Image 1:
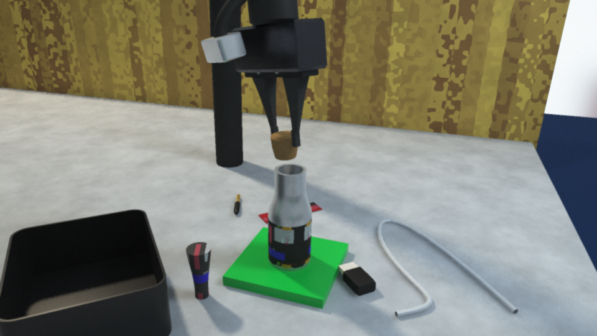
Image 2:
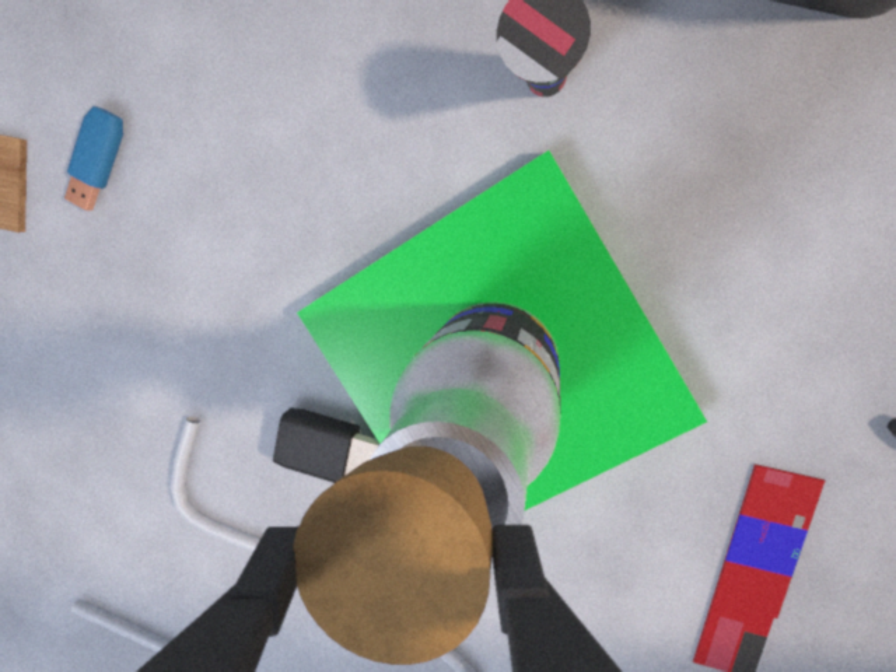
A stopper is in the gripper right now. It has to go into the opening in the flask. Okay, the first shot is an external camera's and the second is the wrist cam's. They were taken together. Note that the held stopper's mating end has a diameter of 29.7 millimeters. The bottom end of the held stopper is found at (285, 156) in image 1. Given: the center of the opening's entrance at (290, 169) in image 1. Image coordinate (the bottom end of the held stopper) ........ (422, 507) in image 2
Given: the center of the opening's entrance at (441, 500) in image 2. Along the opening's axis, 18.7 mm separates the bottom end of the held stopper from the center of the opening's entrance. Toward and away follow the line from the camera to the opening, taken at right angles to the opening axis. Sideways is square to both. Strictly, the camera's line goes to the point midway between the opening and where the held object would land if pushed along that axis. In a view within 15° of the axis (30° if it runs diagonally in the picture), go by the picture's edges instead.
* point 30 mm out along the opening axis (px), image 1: (290, 145)
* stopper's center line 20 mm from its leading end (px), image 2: (396, 555)
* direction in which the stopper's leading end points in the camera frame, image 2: [0.17, -0.12, 0.98]
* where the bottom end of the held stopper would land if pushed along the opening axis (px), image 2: (439, 468)
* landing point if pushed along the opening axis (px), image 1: (285, 171)

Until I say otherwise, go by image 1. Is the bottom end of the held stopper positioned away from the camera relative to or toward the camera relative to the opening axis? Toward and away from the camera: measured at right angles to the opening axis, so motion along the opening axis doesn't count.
toward

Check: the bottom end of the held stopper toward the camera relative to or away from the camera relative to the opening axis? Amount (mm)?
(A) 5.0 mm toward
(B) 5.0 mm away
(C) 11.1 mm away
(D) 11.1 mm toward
A

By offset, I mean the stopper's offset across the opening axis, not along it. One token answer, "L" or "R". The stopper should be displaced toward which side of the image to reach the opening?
R

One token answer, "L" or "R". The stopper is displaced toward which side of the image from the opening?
L

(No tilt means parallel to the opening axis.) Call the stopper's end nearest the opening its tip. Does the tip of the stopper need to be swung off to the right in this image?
No.

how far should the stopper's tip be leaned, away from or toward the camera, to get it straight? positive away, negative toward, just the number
-3.1°

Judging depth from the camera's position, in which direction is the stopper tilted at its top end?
Toward the camera's position

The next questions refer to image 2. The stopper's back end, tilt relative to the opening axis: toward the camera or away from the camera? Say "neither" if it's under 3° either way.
toward

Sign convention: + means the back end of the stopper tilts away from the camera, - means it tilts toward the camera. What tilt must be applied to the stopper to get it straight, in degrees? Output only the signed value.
+4.6
